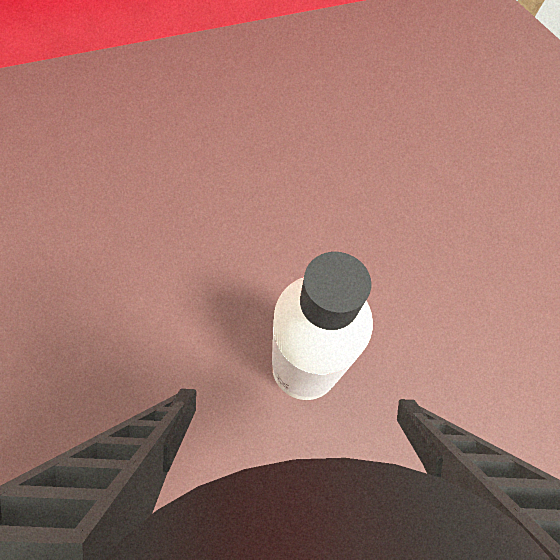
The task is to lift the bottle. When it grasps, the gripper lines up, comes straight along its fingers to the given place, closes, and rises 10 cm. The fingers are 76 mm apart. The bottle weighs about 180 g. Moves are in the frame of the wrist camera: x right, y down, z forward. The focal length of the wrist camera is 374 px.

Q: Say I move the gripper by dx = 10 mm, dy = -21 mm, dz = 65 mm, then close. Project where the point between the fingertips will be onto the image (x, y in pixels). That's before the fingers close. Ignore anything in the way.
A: (310, 328)

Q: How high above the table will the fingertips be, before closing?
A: 89 mm

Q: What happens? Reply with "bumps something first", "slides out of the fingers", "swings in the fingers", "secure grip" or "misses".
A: secure grip
